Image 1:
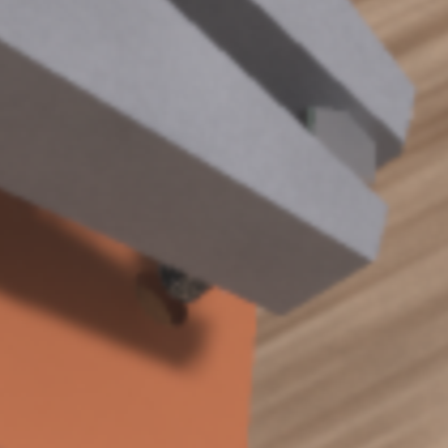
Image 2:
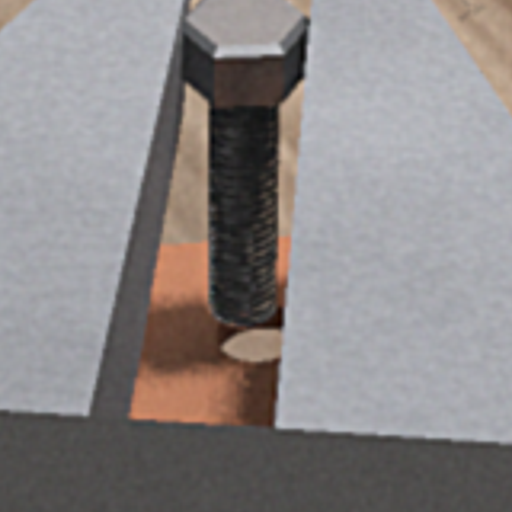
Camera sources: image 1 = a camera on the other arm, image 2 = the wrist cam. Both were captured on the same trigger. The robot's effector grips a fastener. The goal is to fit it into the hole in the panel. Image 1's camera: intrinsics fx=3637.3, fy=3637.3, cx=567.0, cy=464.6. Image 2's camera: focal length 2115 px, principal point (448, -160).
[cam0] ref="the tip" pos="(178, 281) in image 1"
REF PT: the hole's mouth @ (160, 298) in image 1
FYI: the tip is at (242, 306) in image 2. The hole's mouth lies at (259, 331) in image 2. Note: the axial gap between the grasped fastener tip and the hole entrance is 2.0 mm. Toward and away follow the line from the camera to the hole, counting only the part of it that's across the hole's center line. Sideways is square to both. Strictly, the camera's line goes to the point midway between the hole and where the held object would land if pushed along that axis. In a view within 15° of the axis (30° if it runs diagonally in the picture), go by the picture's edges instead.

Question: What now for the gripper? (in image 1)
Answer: Swing the fastener's tail end 3° farther from the camera, pivoting on its tip. Move the fastener 1.2 mm closer to the camera. Then push it straight in.
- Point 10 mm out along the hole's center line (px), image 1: (228, 239)
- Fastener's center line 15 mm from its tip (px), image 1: (279, 197)
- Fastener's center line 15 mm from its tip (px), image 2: (244, 133)
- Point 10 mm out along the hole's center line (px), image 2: (252, 218)
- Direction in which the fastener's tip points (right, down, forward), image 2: [-0.05, 0.89, 0.46]
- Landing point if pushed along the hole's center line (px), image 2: (244, 328)
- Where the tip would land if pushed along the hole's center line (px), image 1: (165, 292)
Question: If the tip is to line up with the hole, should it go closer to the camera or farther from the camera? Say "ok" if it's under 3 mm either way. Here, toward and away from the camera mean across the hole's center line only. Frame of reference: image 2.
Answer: ok
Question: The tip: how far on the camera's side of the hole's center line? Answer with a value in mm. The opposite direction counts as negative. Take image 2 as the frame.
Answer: -0.5
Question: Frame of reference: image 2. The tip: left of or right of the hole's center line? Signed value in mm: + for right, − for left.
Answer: -1.1
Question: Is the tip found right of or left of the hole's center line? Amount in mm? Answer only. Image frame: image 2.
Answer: 1.1 mm left
